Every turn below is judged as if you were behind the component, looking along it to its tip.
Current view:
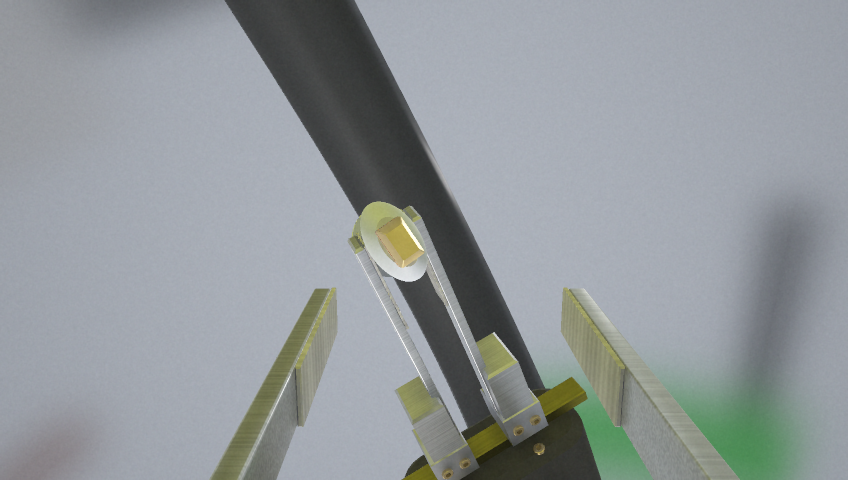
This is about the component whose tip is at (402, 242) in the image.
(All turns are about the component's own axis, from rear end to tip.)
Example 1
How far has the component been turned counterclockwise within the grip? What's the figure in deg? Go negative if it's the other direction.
-6
